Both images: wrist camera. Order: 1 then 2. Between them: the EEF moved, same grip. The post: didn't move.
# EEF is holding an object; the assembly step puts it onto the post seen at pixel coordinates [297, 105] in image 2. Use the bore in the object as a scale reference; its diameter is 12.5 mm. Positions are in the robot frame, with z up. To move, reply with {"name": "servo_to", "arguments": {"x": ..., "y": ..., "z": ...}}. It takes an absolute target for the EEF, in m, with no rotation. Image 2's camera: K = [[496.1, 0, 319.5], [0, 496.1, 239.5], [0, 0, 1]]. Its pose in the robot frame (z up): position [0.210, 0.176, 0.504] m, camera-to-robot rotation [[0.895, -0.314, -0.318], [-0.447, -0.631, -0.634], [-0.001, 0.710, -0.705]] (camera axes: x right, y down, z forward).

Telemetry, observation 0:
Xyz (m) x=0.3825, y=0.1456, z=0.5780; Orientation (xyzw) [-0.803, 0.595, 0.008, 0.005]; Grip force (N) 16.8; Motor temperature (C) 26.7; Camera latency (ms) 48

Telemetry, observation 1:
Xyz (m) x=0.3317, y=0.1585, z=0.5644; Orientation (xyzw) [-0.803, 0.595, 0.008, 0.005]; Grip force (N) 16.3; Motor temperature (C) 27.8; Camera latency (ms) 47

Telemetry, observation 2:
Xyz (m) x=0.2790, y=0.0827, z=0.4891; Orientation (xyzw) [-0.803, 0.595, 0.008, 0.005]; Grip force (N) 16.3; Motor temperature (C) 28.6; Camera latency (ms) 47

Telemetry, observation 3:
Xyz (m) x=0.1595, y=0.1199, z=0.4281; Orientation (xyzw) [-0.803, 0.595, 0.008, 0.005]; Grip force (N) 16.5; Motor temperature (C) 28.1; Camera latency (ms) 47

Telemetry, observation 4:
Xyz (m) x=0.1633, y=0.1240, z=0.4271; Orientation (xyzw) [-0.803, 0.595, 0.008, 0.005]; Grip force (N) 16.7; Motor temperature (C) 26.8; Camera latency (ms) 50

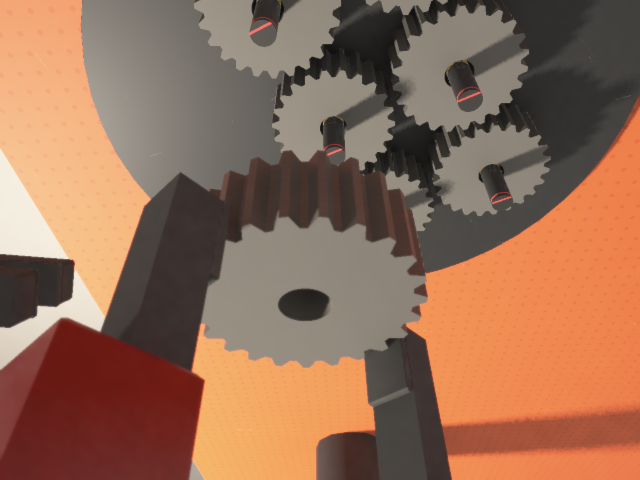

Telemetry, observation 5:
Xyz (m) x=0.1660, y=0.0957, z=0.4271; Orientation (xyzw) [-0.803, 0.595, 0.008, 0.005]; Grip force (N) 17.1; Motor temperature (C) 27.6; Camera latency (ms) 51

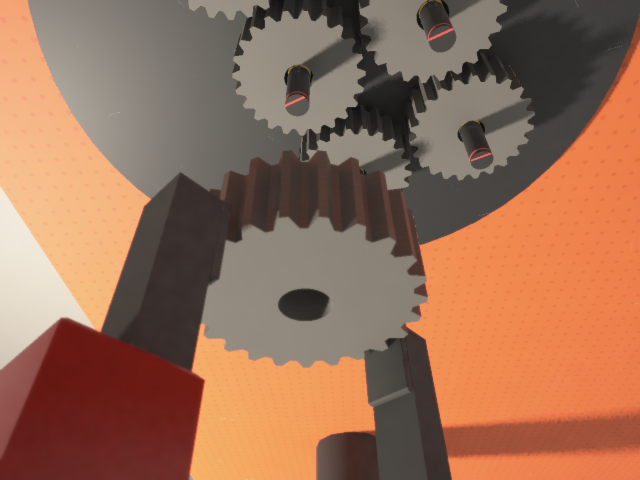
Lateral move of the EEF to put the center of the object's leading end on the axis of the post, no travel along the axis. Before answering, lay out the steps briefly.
Now at x=0.1660, y=0.0957, z=0.4271
Move by x=-0.0091, y=-0.0062, z=0.0000
x: 0.1660 - 0.0091 = 0.1569
y: 0.0957 - 0.0062 = 0.0895
z: 0.4271 + 0.0000 = 0.4271
Answer: {"name": "servo_to", "arguments": {"x": 0.1569, "y": 0.0895, "z": 0.4271}}
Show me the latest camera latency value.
51 ms
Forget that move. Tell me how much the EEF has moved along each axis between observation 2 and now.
x=-0.1130, y=0.0130, z=-0.0620
